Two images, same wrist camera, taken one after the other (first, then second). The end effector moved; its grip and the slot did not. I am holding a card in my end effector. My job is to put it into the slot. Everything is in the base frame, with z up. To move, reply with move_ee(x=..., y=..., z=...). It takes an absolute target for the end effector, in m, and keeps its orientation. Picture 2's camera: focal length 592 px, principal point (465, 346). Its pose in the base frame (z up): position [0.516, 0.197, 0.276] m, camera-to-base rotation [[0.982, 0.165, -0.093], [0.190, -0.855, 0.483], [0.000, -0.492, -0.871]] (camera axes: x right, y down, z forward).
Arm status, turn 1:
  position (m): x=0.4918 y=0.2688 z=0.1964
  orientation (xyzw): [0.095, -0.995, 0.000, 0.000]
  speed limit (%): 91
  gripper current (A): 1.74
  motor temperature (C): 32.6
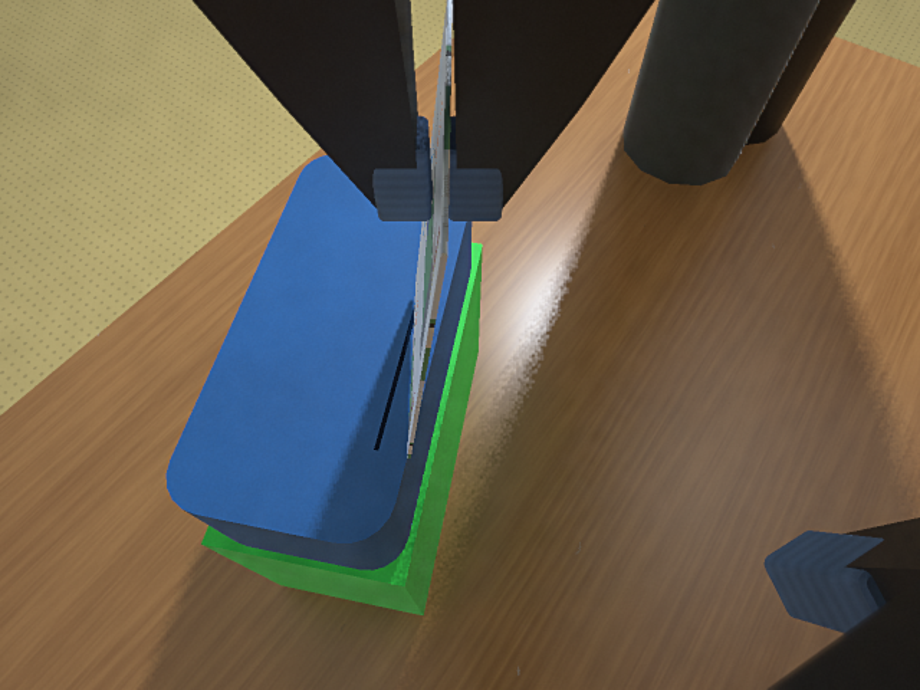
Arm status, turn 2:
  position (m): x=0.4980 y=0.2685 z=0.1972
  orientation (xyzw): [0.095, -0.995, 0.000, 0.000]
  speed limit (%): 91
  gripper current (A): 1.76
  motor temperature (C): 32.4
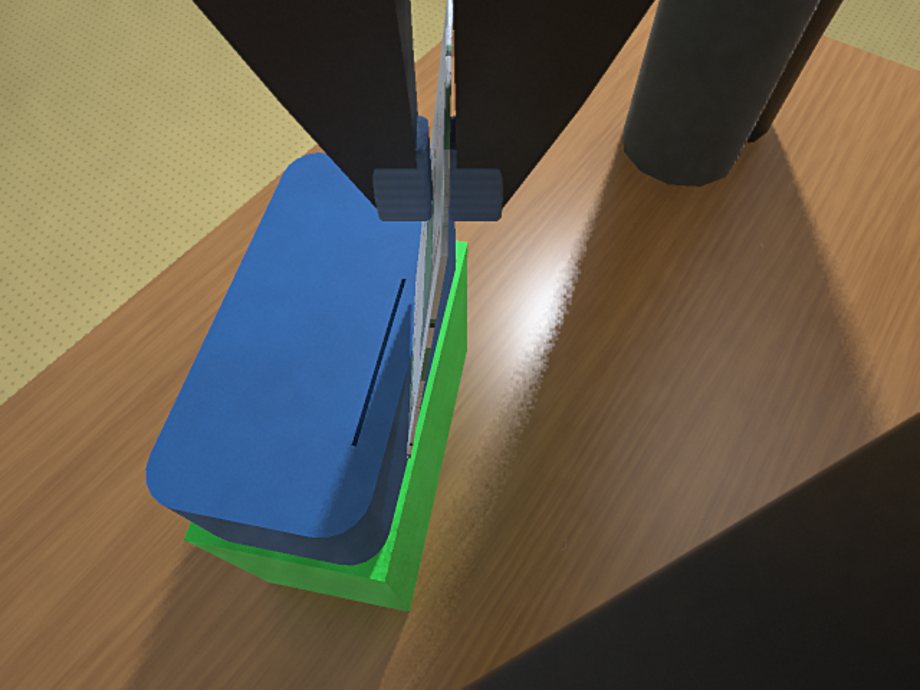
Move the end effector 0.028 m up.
move_ee(x=0.4980, y=0.2685, z=0.2252)
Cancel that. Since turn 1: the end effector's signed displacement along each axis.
x=0.0062 y=-0.0003 z=0.0008
